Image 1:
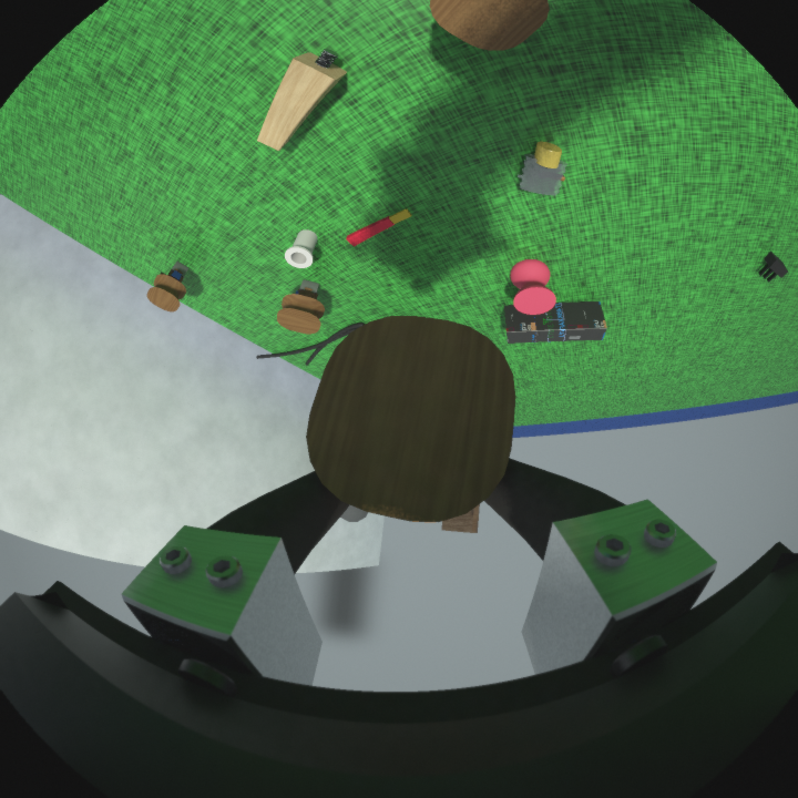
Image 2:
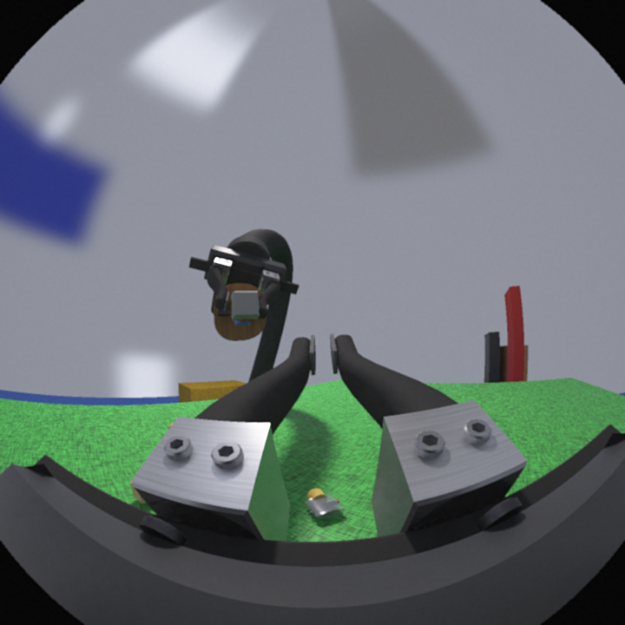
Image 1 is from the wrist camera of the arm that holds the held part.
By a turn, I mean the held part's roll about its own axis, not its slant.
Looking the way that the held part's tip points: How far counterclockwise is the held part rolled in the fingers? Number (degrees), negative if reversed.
-14.6

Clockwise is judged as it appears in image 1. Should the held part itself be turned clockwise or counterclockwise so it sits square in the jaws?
Counterclockwise

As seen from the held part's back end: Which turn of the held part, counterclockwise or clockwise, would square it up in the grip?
Counterclockwise
